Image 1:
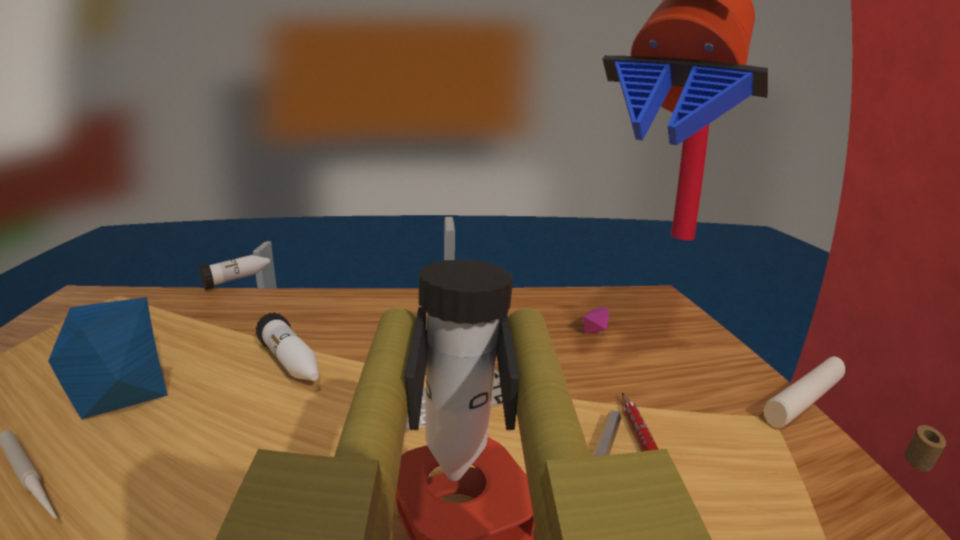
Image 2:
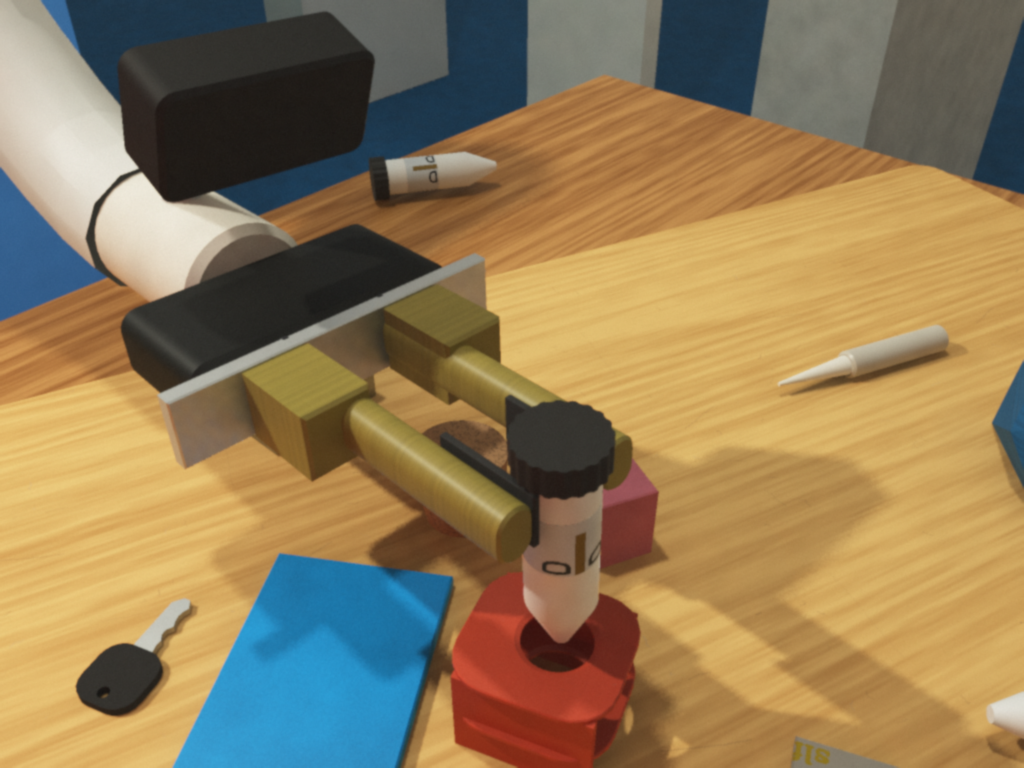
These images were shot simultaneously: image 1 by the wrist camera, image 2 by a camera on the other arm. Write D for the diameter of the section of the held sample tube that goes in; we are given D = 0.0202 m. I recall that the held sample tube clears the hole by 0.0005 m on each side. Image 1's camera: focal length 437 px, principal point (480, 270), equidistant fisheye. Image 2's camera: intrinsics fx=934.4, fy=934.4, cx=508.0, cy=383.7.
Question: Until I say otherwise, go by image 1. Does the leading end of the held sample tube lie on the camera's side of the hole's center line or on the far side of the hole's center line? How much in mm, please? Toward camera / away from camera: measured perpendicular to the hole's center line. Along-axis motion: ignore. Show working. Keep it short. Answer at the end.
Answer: Image 1: bottom at (454, 475), hole at (456, 479)
Image 2: bottom at (561, 635), hole at (557, 638)
Let g be the gap along the axis, d the offset away from image 1's camera, and s the offset to the right in image 1
s ≈ -0.8 mm
In image 1 it looks 1.3 mm out along the axis: 0.68 g + 0.73 d = 1.3
In image 2 it looks 0.9 mm out along the axis: 0.61 g - 0.52 d - 0.59 s = 0.9
Solving: g = 1.2 mm, d = 0.6 mm
=> far side, 0.6 mm

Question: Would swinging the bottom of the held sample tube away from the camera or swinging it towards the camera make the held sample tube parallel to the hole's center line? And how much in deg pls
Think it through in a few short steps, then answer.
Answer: If it were straight, the held sample tube would be seen about 44° from end-on
It's seen about 43° from end-on
Its top leans 44 - 43 = 1° towards the camera, so its bottom points away from the camera
=> towards, 1°

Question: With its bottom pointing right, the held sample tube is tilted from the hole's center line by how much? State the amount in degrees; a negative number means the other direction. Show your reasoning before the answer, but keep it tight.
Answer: Bottom at (454, 475)
50 mm back along its center line: (461, 357)
If it were straight, that would be at (454, 356)
The difference has a component of 6.8 px right
At about 3.43 px/mm, that's 6.8 / 3.43 = 2.0 mm
Its top leans asin(2.0 / 50) = 2° that way, so its bottom points left
=> -2

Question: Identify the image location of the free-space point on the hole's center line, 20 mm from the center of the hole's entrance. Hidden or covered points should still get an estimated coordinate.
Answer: (456, 438)

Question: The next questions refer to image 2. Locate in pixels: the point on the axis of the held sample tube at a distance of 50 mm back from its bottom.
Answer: (561, 512)

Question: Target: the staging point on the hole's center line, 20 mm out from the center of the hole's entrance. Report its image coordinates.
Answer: (559, 591)

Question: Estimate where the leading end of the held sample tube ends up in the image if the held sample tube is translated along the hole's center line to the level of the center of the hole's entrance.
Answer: (561, 638)

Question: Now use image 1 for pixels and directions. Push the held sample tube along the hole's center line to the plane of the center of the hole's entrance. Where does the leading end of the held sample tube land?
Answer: (454, 478)

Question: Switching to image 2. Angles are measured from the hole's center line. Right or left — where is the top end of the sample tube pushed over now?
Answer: It is pushed over to the left.

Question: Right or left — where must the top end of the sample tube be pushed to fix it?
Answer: It must be pushed to the right.

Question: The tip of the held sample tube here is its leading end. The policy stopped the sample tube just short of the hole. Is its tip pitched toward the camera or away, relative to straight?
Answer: Its tip is pitched away from the camera.
